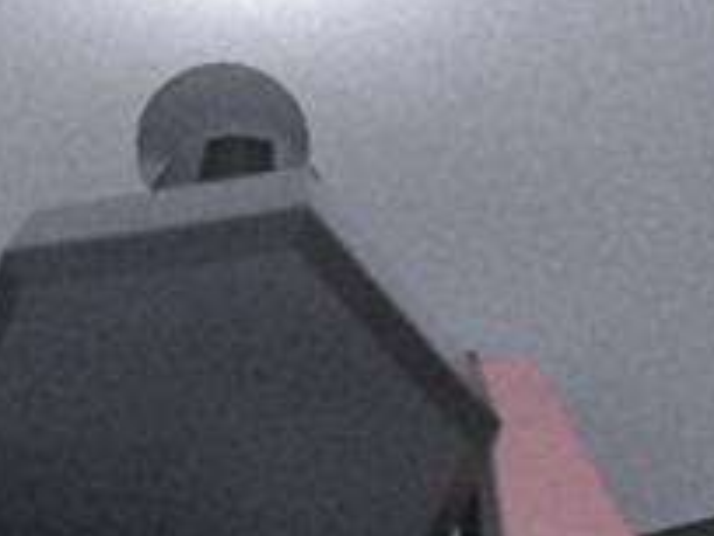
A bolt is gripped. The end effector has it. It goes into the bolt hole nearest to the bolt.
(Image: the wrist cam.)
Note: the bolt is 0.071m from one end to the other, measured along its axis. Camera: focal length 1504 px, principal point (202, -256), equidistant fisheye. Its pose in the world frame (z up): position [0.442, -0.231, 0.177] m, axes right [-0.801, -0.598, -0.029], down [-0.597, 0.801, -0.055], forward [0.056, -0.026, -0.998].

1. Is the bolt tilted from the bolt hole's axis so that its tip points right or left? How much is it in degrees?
1 degree right

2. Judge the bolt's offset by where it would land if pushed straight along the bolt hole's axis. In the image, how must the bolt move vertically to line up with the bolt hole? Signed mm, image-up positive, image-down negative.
+3.9 mm

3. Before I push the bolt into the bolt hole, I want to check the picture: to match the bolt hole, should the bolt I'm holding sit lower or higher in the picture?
higher

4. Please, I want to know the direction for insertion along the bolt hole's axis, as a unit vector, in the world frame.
[0.00, 0.00, -1.00]

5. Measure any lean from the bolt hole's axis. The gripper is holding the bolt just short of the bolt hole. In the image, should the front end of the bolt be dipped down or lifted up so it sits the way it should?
up

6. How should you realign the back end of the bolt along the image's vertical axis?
Tilt it down

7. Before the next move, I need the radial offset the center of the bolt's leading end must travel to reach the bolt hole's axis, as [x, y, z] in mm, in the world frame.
[3.9, -1.9, 0.0]

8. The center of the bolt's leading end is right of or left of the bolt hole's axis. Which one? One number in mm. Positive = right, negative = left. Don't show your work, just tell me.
+2.0

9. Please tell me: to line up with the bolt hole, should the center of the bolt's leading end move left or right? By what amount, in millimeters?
2.0 mm left
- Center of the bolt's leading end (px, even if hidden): (238, 223)
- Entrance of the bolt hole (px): (222, 147)
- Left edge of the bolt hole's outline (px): (135, 146)
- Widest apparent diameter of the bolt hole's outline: 175 px
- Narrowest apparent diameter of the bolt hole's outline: 168 px
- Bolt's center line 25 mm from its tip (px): (229, 285)
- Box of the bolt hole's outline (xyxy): [135, 62, 310, 230]
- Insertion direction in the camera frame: [0.03, 0.05, 1.00]
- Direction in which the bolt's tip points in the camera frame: [0.06, 0.09, 0.99]
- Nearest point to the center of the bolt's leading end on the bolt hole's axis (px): (219, 187)
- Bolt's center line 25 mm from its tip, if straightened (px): (236, 296)
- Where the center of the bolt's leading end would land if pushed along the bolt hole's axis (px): (239, 180)
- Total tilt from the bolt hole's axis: 3 degrees
